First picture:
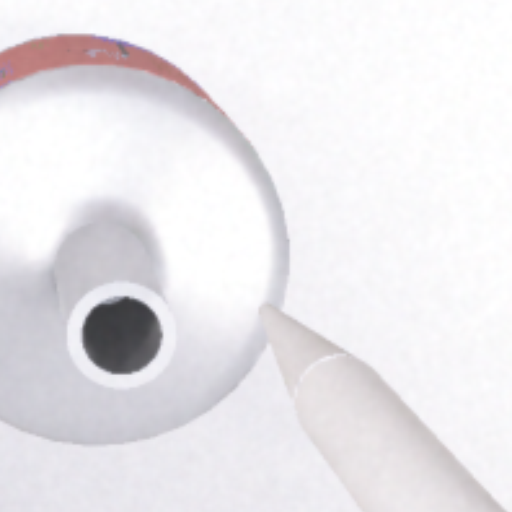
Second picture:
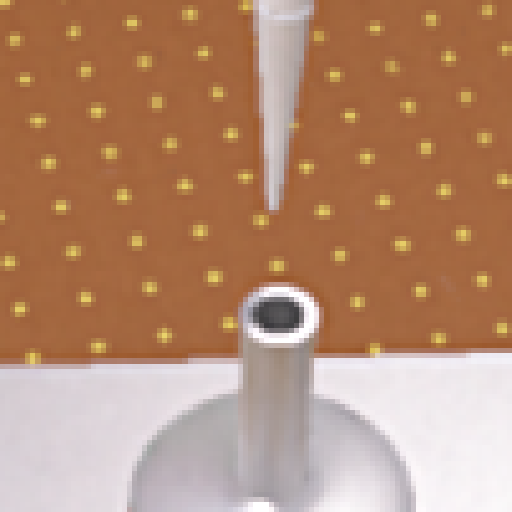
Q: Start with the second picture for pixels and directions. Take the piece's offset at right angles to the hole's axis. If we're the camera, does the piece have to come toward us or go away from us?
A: toward us

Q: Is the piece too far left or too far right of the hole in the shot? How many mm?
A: Left, 1.4 mm

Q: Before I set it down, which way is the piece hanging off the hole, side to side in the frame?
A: Left

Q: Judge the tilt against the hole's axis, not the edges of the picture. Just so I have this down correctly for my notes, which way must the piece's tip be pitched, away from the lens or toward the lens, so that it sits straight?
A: Away
